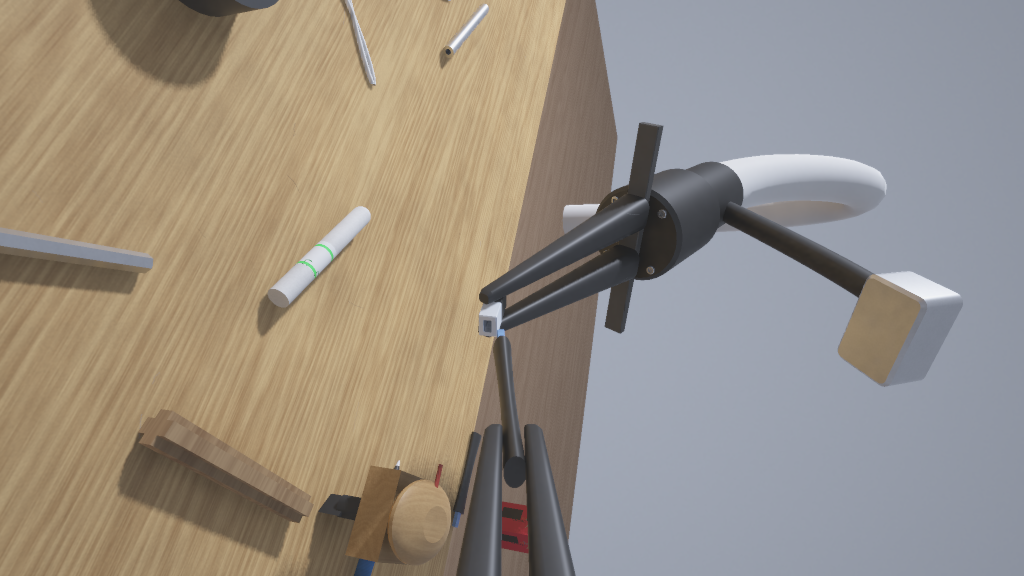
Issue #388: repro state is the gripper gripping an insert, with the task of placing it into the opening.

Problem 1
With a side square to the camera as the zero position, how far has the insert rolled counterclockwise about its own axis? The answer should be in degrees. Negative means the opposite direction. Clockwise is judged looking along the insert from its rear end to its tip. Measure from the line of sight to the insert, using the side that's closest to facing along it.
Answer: -5
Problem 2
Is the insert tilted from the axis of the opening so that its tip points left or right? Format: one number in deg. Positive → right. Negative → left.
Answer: -14
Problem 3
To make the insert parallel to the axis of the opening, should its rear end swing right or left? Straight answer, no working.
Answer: left
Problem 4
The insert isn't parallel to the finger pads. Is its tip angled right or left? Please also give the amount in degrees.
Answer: left, 4°
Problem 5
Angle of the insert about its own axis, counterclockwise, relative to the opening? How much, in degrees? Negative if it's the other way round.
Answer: 0
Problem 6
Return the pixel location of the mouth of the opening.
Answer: (487, 326)
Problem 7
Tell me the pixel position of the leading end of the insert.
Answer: (500, 334)
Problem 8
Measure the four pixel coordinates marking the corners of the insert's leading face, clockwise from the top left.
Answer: (496, 329), (504, 329), (504, 340), (496, 340)
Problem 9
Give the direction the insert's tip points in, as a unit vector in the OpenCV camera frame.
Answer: [-0.08, -0.52, 0.85]
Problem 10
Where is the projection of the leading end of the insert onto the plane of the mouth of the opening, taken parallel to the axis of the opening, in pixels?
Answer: (501, 330)
